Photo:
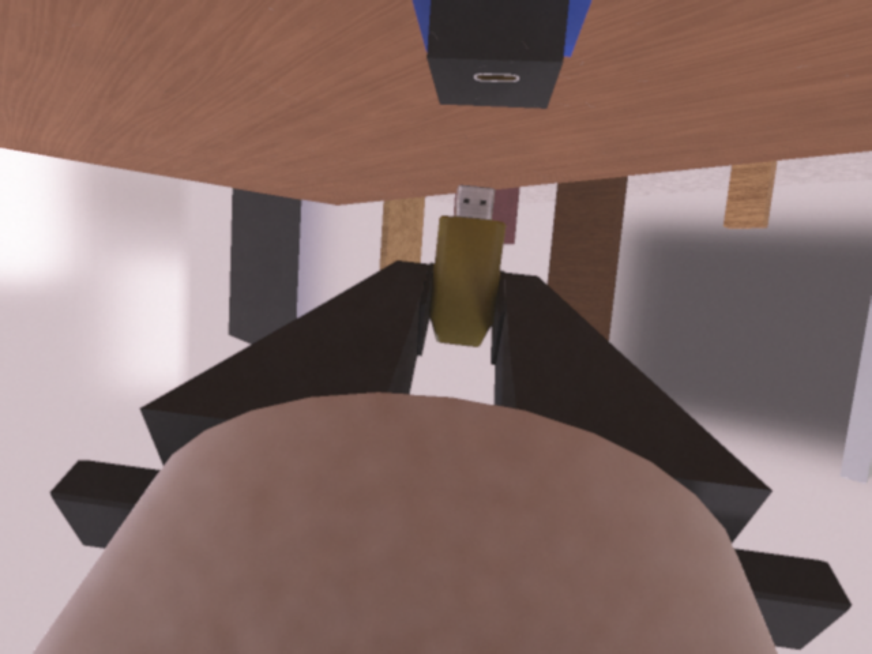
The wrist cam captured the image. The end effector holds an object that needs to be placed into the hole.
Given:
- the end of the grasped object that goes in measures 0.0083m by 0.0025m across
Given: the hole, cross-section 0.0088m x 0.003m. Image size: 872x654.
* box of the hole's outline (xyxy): [476, 74, 516, 80]

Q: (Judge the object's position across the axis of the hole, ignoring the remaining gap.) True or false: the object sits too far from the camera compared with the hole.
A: False

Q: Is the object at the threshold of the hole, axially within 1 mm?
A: no

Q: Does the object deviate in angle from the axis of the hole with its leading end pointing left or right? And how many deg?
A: right, 2 deg

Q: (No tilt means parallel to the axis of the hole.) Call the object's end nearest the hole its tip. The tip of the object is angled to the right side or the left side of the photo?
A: It is angled to the right side.
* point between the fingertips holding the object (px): [464, 291]
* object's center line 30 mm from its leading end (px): [460, 320]
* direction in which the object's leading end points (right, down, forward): [0.11, -0.98, -0.17]
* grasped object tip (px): [476, 186]
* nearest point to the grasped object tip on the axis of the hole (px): [487, 188]
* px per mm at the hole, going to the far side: 1.9

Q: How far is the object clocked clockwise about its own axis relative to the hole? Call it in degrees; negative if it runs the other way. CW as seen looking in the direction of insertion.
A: 3
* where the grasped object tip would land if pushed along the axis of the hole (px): [485, 74]
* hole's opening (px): [496, 77]

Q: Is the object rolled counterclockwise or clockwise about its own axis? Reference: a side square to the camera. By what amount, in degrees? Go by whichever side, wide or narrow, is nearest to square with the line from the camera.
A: 0 deg
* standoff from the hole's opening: 23.6 mm
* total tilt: 4 deg
